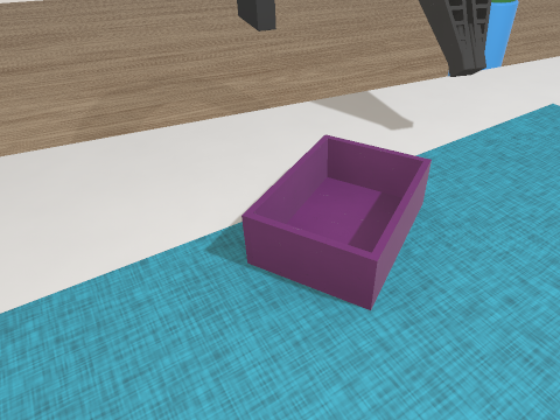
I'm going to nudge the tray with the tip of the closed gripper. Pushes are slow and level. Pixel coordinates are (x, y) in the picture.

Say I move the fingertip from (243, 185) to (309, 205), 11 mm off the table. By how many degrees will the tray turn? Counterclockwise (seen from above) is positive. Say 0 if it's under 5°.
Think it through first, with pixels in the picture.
In the picture, it goes mostly right.
The center of mass is at (344, 214).
The push's line passes through the center of mass.
Pushing right, through the center of mass, slides it with almost no turn.
Answer: 0
